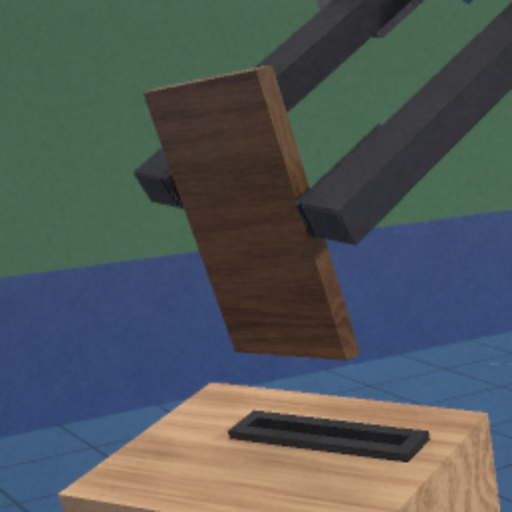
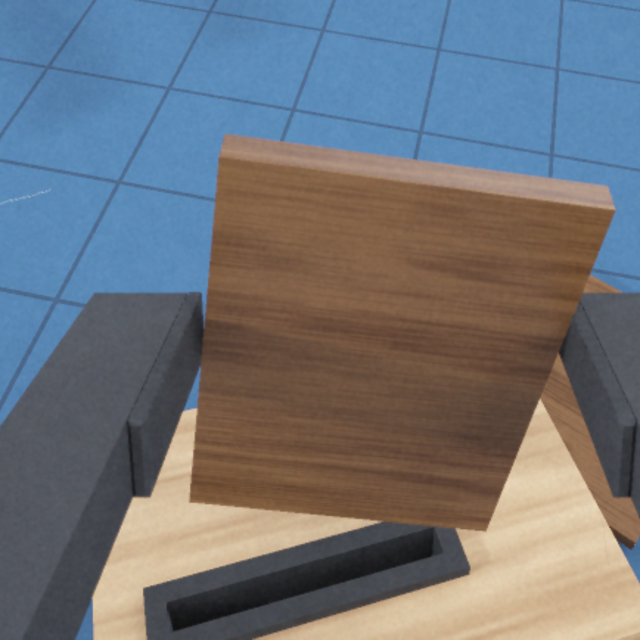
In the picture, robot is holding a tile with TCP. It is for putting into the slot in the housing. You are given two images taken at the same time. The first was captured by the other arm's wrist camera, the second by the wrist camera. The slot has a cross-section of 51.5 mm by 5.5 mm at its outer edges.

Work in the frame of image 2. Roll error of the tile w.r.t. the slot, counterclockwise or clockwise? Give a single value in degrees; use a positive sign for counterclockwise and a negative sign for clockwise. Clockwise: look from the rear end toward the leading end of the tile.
-17

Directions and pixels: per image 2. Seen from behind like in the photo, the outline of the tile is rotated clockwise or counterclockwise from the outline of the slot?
clockwise

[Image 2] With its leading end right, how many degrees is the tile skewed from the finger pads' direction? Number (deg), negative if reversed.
-10

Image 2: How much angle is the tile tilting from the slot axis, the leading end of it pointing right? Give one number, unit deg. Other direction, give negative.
-9

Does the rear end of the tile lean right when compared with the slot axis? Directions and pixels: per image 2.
Yes

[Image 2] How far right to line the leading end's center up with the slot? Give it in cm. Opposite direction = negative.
-0.6

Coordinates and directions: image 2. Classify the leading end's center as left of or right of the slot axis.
Right
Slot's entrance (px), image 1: (326, 430)
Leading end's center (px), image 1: (294, 353)
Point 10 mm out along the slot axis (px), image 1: (319, 399)
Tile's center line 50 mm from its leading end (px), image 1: (234, 171)
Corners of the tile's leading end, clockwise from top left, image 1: (235, 352), (248, 346), (360, 353), (346, 361)
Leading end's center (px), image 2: (340, 504)
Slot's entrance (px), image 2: (308, 577)
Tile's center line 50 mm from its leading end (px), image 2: (390, 298)
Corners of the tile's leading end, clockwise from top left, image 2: (194, 476), (483, 506), (485, 532), (188, 503)
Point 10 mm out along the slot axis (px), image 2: (306, 547)
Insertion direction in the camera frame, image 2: [-0.01, 0.83, 0.56]
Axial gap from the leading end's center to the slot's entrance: 2.3 cm
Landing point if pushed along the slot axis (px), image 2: (342, 576)
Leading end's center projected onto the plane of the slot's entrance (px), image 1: (310, 426)

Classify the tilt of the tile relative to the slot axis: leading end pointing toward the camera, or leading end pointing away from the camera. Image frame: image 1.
Toward

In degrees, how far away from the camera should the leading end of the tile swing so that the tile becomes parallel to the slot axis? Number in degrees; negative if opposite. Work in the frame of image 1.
7
